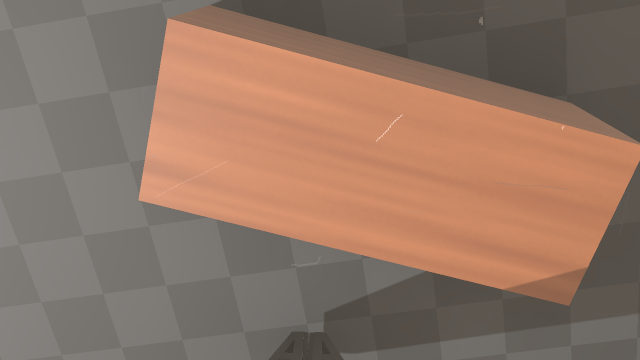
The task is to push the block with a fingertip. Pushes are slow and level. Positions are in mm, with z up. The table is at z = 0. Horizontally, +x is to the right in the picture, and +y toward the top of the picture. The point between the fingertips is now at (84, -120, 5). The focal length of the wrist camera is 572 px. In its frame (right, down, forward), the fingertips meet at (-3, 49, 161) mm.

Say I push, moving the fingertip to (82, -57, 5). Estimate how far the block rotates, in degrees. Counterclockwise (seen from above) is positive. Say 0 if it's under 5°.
-15
